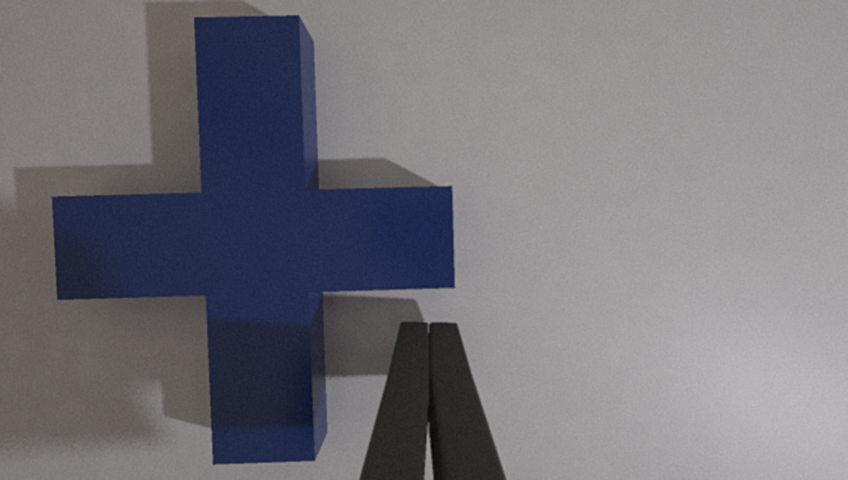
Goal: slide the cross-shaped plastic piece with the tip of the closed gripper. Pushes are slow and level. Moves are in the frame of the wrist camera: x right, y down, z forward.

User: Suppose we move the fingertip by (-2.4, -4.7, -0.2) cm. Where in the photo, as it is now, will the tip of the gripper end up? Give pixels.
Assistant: (350, 199)

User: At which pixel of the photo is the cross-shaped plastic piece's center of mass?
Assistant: (266, 241)

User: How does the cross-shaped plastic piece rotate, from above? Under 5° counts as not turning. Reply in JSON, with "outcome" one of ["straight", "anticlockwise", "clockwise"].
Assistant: {"outcome": "anticlockwise"}

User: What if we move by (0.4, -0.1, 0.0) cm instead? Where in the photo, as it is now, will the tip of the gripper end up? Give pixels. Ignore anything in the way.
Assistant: (441, 349)

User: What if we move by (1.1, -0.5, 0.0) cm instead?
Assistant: (464, 336)

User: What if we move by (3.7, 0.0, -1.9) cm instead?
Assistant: (568, 369)

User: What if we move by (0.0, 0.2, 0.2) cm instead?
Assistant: (427, 357)

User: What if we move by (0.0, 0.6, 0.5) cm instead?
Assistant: (427, 367)

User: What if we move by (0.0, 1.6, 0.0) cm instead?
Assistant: (427, 404)
